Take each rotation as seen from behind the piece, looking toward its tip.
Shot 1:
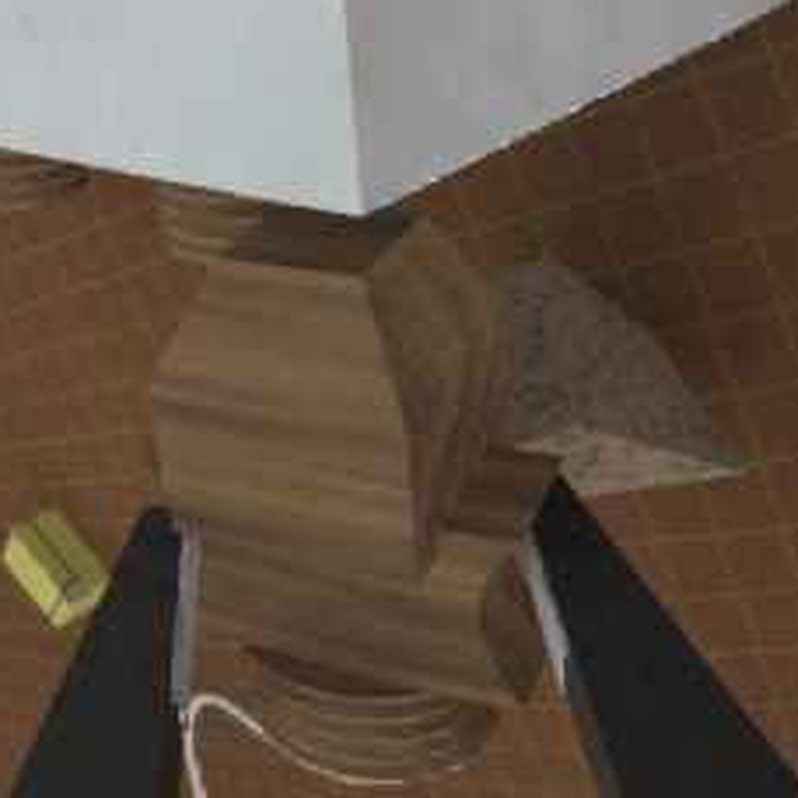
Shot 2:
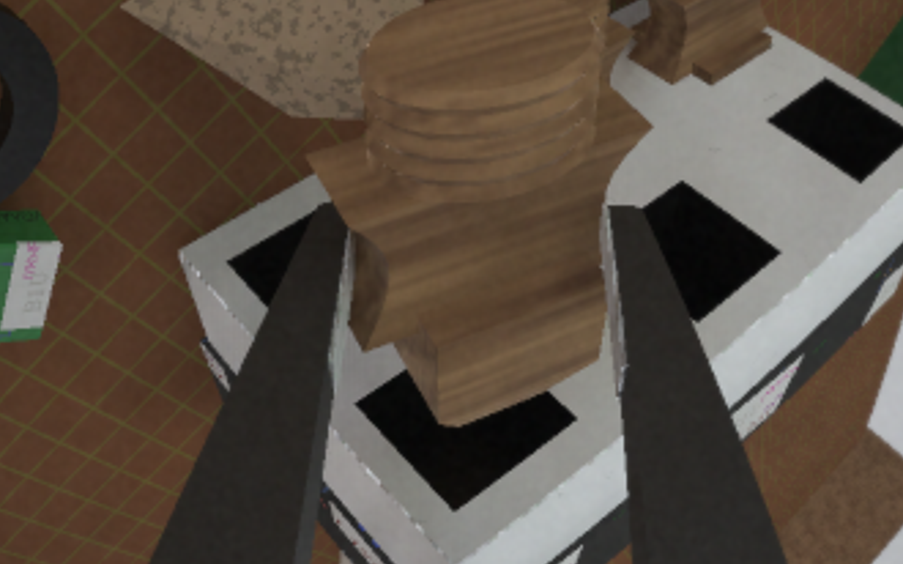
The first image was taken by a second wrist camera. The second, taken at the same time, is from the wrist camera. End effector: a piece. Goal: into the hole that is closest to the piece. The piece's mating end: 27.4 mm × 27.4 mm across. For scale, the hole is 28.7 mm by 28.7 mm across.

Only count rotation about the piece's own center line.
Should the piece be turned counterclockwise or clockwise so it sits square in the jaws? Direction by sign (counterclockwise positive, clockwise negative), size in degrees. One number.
-28
